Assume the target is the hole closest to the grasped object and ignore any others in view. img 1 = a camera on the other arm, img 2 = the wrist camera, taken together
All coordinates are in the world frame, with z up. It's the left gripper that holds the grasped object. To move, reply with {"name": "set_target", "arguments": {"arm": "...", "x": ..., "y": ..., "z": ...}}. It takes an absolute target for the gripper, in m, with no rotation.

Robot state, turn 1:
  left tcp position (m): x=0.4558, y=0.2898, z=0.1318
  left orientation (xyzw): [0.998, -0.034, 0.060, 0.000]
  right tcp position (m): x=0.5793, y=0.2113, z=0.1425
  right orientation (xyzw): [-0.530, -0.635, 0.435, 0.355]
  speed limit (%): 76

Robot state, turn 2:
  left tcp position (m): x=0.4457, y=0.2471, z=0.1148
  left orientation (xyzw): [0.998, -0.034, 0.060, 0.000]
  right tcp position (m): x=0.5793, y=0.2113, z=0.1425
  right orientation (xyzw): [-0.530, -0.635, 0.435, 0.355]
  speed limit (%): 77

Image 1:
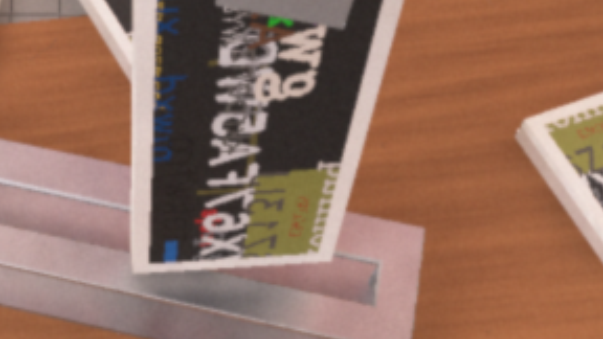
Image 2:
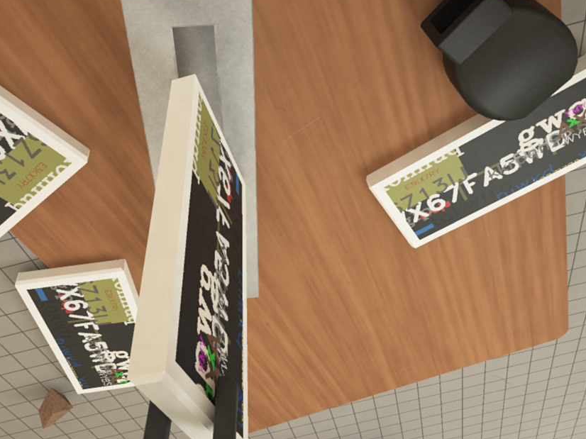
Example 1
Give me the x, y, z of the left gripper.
x=0.4457, y=0.2471, z=0.1148

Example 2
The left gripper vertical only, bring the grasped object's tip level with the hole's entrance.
{"name": "set_target", "arguments": {"arm": "left", "x": 0.4457, "y": 0.2471, "z": 0.1131}}

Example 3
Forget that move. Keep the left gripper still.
{"name": "set_target", "arguments": {"arm": "left", "x": 0.4457, "y": 0.2471, "z": 0.1148}}
